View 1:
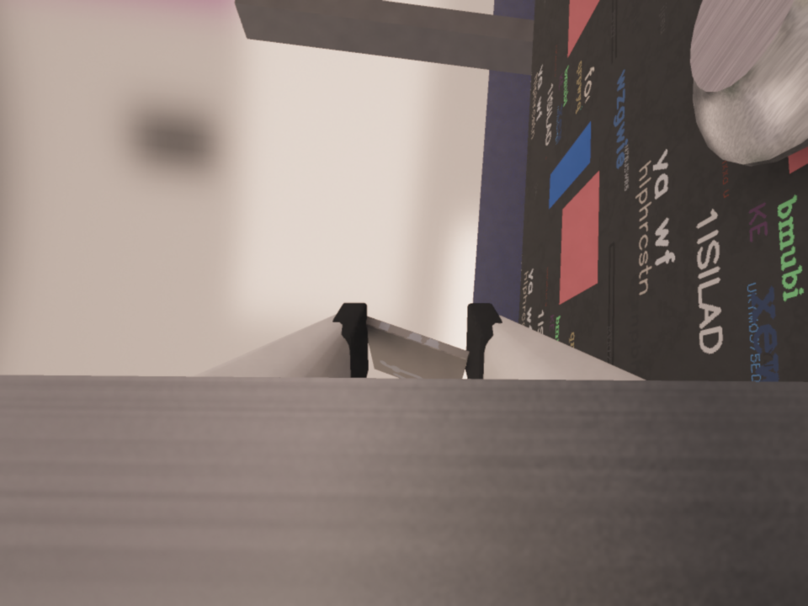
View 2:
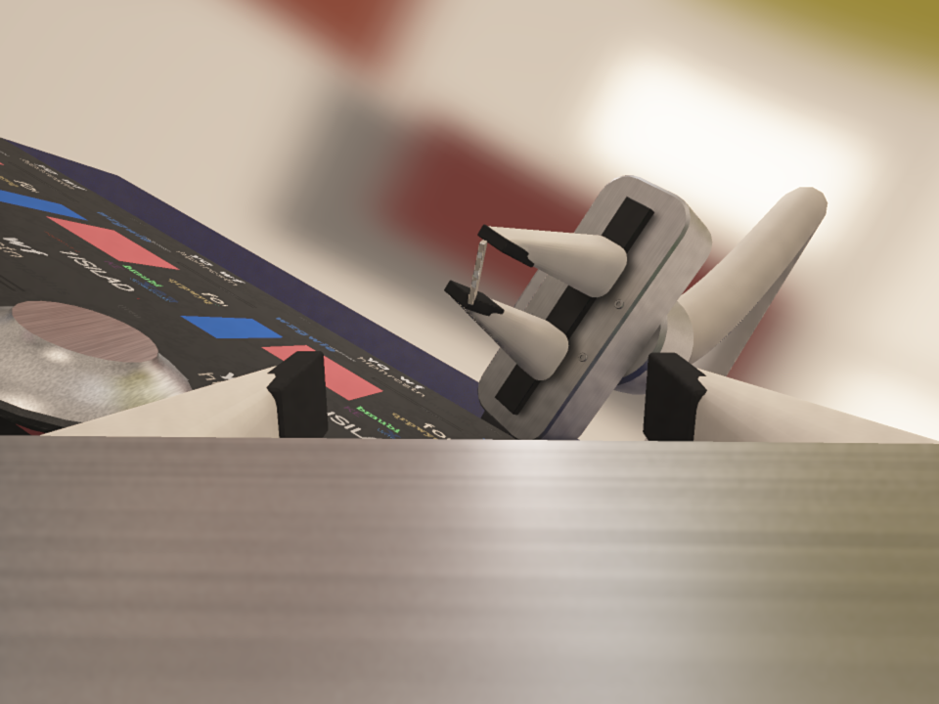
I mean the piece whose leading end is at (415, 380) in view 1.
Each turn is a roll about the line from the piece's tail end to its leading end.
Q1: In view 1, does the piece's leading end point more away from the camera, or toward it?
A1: away

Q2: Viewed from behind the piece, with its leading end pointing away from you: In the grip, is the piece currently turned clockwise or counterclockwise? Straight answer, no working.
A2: clockwise
